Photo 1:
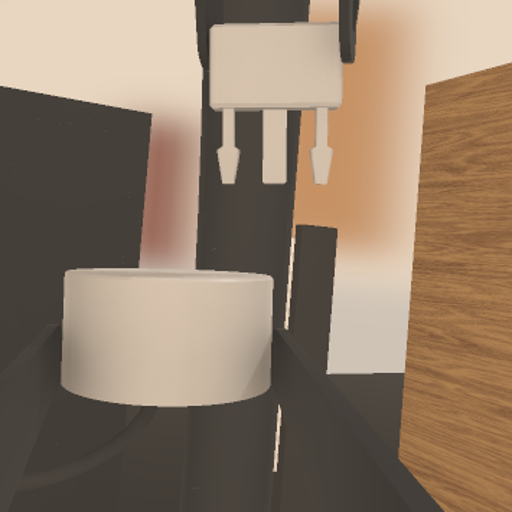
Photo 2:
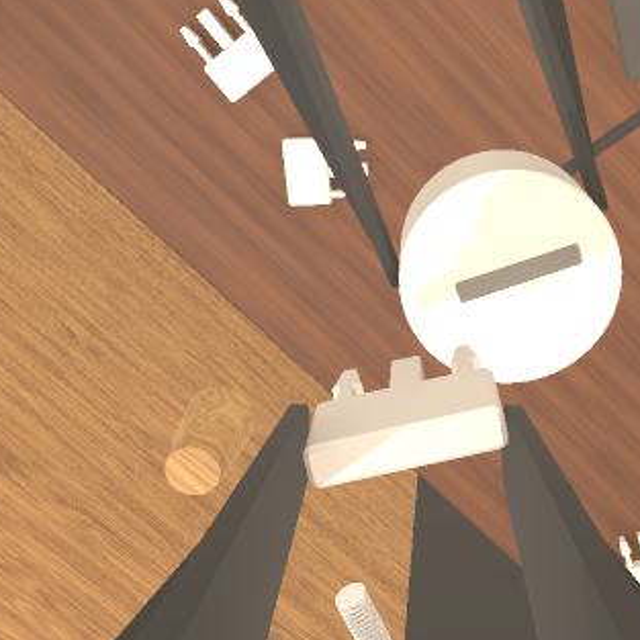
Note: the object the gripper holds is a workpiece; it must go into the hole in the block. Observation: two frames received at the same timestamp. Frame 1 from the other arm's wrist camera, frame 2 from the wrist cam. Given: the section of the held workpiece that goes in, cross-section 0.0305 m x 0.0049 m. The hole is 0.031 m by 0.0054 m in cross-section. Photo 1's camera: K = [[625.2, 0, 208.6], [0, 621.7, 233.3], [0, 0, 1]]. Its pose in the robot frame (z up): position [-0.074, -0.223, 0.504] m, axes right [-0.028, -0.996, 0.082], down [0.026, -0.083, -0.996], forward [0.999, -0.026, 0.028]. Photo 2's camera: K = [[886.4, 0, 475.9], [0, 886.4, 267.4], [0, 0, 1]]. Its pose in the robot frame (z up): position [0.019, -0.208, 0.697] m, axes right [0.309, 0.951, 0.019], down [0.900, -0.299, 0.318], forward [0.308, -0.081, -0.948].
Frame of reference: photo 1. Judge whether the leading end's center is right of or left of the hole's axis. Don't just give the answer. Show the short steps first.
Leading end at [274, 183], hole at [161, 272]
Gap along the axis ≈ 24.5 mm
Pushed straight in, it lands at [271, 275]
Its miss has a component of 110.6 px right
Scale that way ≈ 3.81 px/mm
Offset = 110.6 / 3.81 = 29.0 mm
Final answer: right
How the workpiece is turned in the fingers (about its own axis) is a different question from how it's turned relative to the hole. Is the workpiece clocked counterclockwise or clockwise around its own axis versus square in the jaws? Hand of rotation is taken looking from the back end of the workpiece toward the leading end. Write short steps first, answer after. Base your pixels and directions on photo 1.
Across its leading end, its midline runs from [222, 183] to [326, 184]
Square in the fingers, that would run from [224, 184] to [325, 183]
So it's rolled about 13° counterclockwise
Final answer: counterclockwise
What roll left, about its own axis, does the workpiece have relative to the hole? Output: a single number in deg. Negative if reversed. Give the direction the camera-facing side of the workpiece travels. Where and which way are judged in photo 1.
7
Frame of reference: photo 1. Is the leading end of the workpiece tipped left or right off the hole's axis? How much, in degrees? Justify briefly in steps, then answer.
Leading end at [274, 183]
30 mm back along its center line: [275, 70]
If it were straight, that would be at [277, 72]
The difference has a component of 2.6 px left
At about 3.76 px/mm, that's 2.6 / 3.76 = 0.7 mm
Its back end leans asin(0.7 / 30) = 1° that way, so its leading end points right
Final answer: right, 1°
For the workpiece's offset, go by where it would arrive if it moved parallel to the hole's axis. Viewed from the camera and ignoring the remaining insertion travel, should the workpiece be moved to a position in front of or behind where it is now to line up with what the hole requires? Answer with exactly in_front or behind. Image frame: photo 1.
in_front
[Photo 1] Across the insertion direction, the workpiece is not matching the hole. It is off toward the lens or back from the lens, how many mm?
Back from the lens, 5.4 mm.
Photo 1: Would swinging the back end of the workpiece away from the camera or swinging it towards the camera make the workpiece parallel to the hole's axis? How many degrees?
away, 4°
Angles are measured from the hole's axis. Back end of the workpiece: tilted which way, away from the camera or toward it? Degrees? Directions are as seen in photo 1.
Toward the camera, 4°
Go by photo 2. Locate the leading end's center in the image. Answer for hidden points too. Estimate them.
[408, 368]
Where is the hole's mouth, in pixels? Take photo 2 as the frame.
[519, 273]
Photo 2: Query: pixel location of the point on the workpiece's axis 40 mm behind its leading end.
[406, 445]
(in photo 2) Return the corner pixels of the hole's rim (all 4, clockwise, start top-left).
[453, 283], [578, 242], [584, 262], [460, 303]
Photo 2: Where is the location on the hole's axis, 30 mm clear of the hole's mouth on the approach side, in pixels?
[535, 317]
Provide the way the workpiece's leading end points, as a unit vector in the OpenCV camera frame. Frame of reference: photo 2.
[-0.07, -0.22, 0.97]
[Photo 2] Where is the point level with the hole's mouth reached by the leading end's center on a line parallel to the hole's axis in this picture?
[408, 327]
